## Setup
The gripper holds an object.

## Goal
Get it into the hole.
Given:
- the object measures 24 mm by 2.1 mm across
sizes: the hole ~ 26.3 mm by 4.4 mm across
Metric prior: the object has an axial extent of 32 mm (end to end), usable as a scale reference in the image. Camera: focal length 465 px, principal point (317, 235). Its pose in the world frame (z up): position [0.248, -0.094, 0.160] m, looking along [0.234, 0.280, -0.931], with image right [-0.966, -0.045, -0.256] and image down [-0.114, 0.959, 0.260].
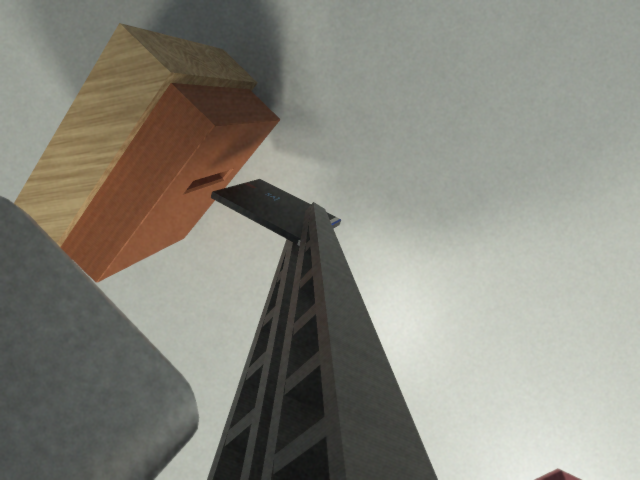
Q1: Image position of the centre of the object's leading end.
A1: (236, 187)
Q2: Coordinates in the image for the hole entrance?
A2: (210, 180)
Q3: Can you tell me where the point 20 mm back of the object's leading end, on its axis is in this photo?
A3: (289, 214)
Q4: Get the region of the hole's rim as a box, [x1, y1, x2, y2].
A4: [185, 170, 231, 192]
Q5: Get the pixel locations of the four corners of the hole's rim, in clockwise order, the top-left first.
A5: (193, 182), (231, 170), (224, 179), (185, 192)
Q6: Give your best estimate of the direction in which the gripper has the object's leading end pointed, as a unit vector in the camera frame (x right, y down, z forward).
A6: [-0.84, -0.44, 0.33]
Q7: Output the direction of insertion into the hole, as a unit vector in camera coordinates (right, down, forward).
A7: [-0.72, -0.70, 0.00]
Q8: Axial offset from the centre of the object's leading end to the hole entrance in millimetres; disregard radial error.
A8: 8.6 mm
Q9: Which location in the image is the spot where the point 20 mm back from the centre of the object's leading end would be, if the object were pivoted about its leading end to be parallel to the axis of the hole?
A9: (282, 232)
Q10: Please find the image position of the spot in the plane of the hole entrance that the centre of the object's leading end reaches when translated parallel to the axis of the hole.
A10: (216, 168)
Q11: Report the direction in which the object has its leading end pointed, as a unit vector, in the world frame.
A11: [0.94, -0.29, -0.20]
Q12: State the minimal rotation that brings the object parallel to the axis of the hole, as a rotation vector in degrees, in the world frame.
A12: [-8, -9, -22]
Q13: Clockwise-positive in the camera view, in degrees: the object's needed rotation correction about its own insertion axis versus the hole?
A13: 8°
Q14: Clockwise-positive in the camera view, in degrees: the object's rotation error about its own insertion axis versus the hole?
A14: -8°
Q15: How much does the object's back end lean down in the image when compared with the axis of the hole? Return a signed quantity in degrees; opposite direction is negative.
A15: -14
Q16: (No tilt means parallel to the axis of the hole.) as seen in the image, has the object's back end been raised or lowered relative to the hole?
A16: it's been raised.
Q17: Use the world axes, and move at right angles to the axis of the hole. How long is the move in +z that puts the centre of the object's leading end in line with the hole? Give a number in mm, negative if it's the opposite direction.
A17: -3.2
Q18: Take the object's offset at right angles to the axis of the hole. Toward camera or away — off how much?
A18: 5.5 mm toward the camera.
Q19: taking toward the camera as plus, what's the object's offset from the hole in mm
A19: +5.5 mm
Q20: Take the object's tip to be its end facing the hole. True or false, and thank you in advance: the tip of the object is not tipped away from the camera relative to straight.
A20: False
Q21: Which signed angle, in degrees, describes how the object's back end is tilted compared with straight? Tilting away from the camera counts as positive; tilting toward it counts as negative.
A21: -20°
